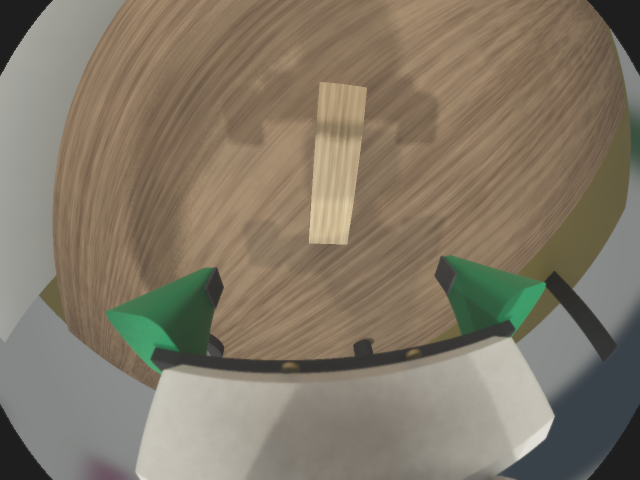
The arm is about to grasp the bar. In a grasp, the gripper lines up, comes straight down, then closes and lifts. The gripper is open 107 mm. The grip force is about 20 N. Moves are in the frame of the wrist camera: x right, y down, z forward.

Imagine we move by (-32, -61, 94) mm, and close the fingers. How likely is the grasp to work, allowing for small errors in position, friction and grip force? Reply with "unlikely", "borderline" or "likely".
borderline
